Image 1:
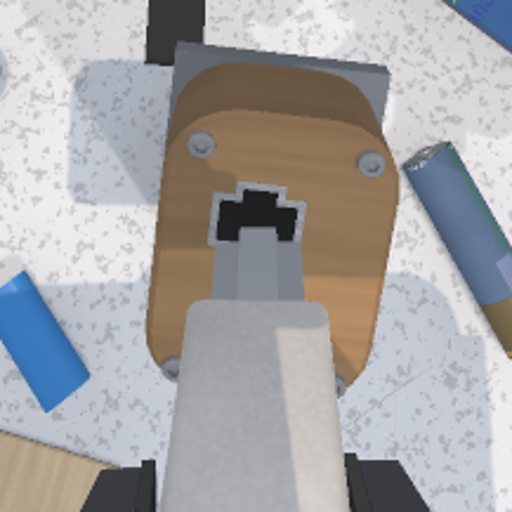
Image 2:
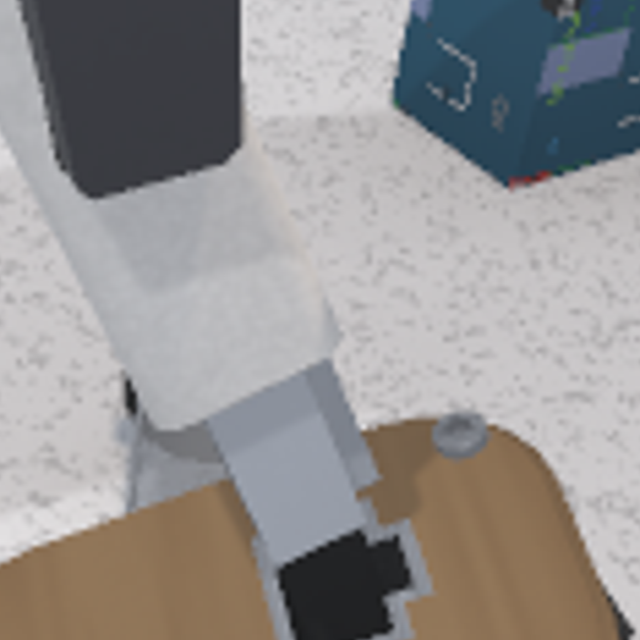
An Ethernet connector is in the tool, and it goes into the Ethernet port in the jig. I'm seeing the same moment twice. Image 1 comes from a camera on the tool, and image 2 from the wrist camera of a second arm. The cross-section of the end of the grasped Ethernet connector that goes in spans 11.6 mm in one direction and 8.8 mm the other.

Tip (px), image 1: (259, 261)
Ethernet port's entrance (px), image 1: (256, 224)
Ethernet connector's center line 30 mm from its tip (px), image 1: (256, 455)
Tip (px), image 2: (294, 495)
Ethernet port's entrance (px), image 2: (330, 586)
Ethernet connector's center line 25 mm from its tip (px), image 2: (159, 203)
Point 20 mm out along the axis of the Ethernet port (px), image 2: (245, 379)
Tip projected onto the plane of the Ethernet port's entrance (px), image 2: (331, 587)
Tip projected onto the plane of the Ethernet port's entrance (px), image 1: (257, 223)

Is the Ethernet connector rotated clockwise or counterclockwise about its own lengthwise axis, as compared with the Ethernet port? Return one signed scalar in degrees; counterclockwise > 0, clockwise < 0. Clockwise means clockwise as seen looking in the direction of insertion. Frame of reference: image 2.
8

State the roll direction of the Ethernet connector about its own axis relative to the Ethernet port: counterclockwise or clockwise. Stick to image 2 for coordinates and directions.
Counterclockwise

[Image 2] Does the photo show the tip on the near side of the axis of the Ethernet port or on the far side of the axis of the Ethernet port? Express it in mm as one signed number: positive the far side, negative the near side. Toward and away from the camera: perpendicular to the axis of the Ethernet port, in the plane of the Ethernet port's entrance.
-0.1

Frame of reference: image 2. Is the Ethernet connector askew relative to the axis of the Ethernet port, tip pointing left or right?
Right
